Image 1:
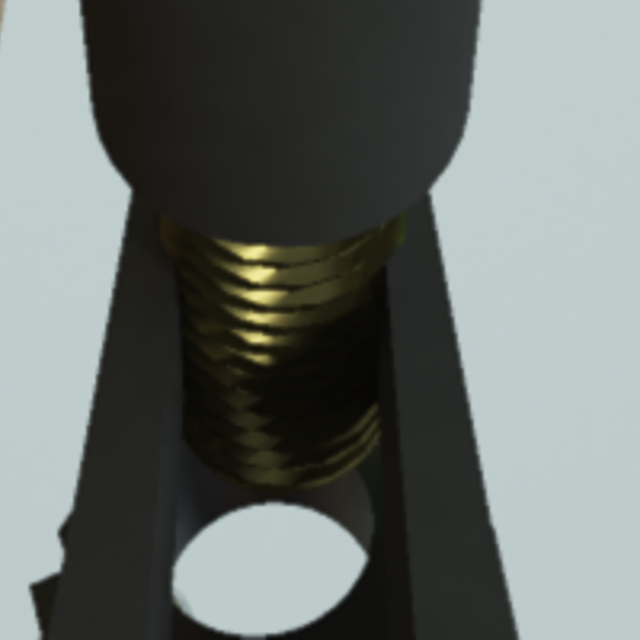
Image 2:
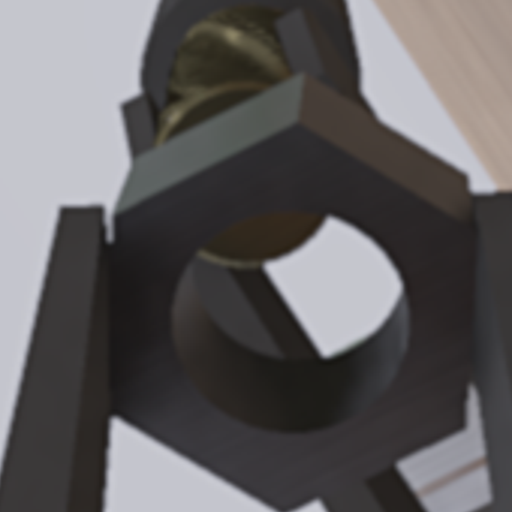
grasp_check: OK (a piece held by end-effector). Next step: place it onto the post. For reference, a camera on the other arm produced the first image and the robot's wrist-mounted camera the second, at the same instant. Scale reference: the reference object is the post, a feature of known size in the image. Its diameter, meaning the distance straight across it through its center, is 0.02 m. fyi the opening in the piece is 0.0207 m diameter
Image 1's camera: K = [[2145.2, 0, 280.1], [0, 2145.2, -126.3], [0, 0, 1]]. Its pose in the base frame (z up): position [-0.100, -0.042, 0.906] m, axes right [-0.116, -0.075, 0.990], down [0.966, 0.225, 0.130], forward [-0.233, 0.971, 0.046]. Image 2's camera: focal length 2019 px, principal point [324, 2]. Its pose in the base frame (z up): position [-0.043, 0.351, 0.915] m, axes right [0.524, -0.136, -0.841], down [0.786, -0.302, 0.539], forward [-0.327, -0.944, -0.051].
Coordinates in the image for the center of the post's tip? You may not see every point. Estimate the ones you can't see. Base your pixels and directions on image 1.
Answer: [280, 396]
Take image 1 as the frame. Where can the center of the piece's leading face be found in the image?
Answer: [258, 523]
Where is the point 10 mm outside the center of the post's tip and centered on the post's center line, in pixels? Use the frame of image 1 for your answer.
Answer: [280, 448]
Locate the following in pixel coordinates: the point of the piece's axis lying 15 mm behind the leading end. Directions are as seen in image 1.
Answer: [270, 595]
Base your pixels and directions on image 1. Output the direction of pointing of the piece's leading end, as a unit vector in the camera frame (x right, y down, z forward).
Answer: [-0.07, -0.68, -0.73]
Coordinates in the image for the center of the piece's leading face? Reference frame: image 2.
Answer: [297, 258]
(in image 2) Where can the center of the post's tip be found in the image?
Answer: [246, 176]
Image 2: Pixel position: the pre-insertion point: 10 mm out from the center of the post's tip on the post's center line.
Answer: [244, 203]
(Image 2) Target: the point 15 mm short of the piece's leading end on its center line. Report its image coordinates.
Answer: [291, 315]
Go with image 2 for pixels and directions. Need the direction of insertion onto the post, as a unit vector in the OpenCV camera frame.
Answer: [-0.03, -0.17, 0.98]
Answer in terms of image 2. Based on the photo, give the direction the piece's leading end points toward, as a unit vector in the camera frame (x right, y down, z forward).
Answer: [0.02, -0.22, 0.98]
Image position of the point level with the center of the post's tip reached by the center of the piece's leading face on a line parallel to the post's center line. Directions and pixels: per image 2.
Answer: [296, 226]
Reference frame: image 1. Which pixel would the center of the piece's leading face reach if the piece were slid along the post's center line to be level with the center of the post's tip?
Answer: [257, 469]
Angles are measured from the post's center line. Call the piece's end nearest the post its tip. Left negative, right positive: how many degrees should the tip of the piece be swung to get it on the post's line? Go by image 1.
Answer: 4°
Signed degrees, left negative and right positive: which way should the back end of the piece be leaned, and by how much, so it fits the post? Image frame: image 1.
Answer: -4°
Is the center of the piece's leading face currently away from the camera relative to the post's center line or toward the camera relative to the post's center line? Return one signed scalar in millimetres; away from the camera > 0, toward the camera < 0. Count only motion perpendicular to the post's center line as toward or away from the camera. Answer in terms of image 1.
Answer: -7
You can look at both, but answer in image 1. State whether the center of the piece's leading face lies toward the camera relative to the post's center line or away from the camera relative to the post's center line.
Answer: Toward
